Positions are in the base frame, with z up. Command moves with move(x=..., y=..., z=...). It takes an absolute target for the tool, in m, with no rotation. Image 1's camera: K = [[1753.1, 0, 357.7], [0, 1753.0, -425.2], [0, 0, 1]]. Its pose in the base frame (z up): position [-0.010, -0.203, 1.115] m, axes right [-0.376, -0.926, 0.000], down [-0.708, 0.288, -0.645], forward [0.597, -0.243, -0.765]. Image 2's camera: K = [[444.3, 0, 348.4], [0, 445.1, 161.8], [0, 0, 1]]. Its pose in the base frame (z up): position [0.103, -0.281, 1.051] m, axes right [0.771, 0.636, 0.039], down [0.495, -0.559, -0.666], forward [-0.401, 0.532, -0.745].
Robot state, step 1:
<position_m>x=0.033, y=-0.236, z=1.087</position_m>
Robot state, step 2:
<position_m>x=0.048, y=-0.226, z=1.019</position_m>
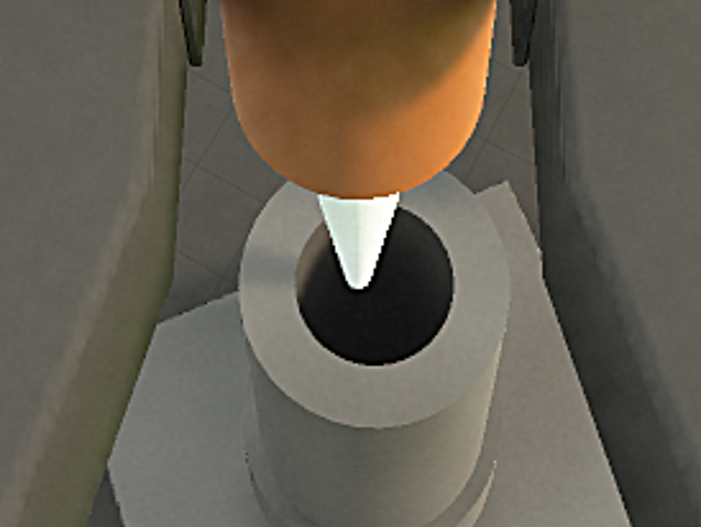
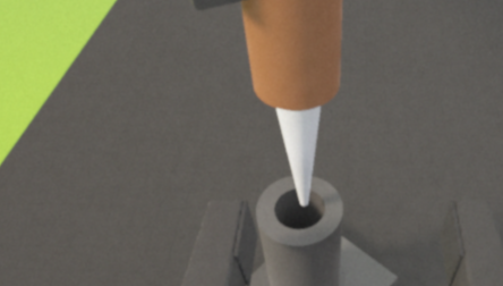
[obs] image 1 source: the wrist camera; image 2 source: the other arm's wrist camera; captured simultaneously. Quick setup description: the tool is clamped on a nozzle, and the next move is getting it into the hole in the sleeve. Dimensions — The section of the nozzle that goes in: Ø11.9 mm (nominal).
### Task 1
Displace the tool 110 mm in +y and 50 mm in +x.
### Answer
move(x=0.098, y=-0.116, z=1.019)
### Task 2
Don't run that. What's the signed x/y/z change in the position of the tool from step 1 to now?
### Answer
x=0.015, y=0.010, z=-0.068
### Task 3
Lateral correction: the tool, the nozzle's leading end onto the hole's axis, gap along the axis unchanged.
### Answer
move(x=0.047, y=-0.227, z=1.019)
